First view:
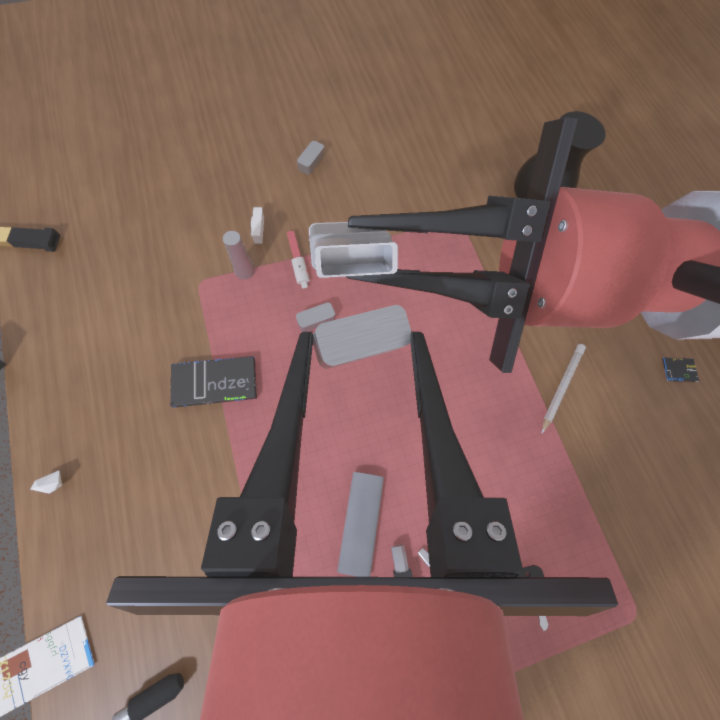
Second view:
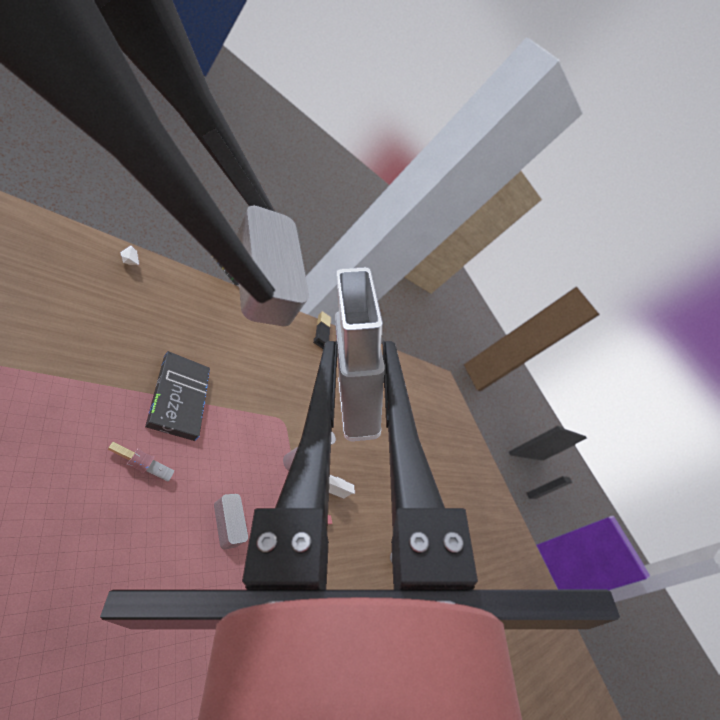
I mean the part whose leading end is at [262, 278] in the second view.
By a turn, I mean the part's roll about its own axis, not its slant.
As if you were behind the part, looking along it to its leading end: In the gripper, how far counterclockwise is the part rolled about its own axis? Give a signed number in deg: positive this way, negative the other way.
17

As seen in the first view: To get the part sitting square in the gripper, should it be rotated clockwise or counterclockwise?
clockwise

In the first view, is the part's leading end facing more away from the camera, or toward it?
away

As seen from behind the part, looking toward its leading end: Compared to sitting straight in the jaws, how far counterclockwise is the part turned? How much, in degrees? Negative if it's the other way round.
17

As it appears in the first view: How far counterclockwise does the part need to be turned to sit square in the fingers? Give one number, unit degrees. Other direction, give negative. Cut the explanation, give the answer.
-17
